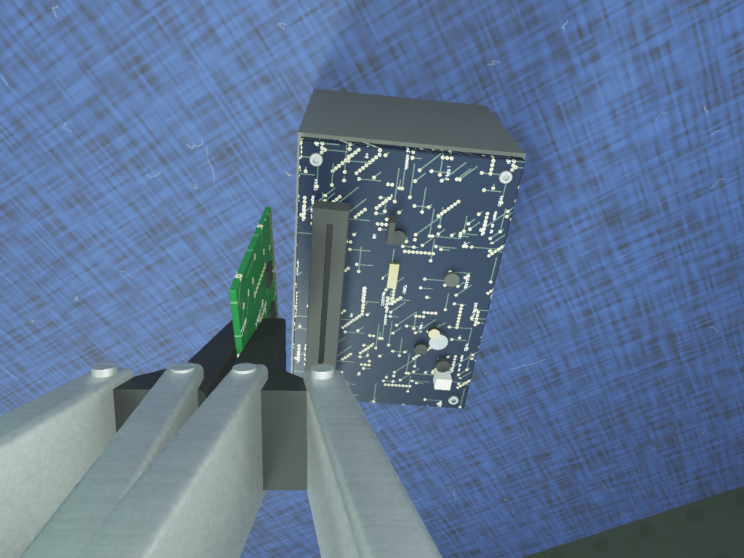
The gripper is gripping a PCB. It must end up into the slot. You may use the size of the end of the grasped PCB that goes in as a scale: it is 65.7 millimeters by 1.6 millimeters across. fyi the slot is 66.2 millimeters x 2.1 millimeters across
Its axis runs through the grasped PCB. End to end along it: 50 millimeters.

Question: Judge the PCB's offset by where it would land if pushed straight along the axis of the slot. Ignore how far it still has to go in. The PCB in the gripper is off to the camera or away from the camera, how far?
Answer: To the camera, 8.1 mm.

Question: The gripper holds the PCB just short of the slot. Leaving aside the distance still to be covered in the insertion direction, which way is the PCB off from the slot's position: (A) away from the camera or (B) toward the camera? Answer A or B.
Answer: B

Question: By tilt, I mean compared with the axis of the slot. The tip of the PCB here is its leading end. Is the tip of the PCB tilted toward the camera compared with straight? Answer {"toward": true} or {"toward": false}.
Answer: {"toward": false}

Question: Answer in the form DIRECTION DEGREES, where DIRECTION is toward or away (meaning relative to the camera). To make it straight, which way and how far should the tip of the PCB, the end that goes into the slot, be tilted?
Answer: toward 2

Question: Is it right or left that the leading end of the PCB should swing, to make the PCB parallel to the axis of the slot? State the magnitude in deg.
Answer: left, 1°

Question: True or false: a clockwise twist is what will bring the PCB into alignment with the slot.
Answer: True

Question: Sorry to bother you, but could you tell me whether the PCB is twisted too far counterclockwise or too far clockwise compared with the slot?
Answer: Counterclockwise

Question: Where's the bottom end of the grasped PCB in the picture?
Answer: (275, 300)

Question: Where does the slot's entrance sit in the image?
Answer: (324, 307)

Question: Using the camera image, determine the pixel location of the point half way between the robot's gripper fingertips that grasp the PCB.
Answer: (260, 353)

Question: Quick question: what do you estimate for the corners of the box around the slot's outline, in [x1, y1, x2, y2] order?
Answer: [317, 225, 333, 376]

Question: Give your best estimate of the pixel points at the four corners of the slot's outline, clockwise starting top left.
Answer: (326, 225), (333, 226), (322, 376), (317, 375)

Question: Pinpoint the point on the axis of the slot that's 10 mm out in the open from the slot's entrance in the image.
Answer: (322, 323)

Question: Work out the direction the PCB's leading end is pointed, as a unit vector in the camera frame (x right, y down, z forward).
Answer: [-0.01, -0.49, 0.87]

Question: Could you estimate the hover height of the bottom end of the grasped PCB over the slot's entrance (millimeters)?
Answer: 12.8 mm

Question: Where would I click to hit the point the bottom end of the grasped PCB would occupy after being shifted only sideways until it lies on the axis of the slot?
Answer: (322, 328)

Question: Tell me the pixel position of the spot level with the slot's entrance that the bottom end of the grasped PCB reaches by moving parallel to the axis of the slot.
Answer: (280, 280)

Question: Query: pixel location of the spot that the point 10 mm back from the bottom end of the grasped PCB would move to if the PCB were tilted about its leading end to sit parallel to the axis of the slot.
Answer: (270, 317)
